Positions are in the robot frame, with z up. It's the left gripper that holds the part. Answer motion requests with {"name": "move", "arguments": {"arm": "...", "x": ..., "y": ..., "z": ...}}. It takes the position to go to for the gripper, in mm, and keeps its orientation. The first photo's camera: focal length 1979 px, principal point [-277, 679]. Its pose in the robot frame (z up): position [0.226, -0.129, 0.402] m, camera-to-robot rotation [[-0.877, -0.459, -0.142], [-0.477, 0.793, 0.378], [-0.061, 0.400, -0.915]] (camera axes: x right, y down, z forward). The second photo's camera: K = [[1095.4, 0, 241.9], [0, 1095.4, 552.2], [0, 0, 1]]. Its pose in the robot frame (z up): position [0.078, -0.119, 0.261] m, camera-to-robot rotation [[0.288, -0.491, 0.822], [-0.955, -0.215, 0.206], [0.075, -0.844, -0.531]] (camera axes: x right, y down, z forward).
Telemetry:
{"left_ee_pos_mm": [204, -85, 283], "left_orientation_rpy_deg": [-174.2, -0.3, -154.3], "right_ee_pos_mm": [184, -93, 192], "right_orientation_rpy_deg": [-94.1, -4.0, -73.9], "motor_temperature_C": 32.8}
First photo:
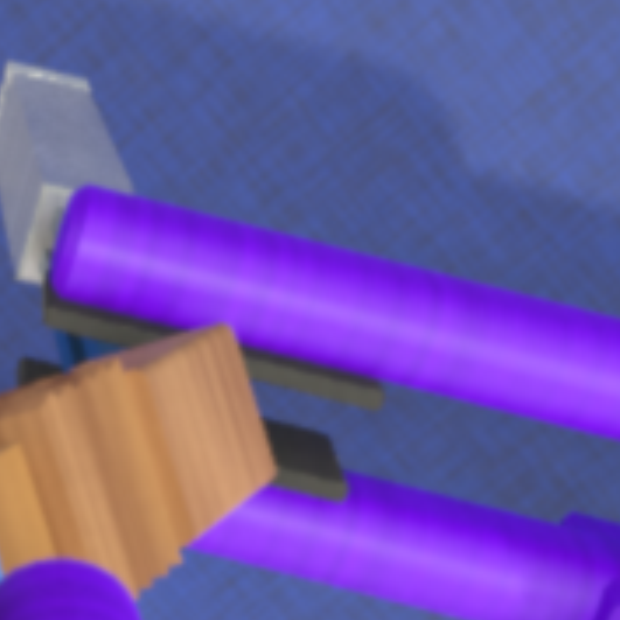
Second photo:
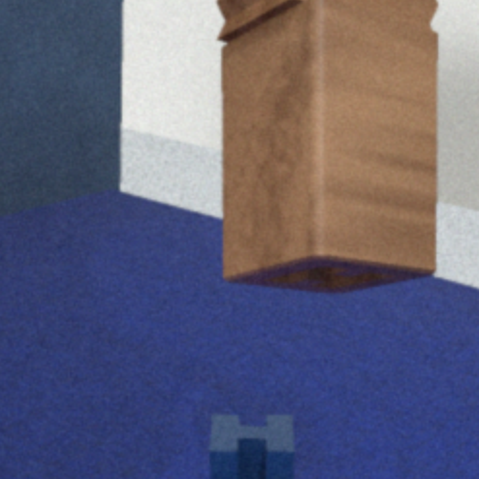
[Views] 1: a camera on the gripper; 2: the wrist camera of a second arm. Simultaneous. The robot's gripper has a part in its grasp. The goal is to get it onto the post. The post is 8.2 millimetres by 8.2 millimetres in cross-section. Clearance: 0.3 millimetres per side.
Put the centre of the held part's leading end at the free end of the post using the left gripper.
{"name": "move", "arguments": {"arm": "left", "x": 202, "y": -80, "z": 267}}
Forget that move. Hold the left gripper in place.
{"name": "move", "arguments": {"arm": "left", "x": 204, "y": -85, "z": 283}}
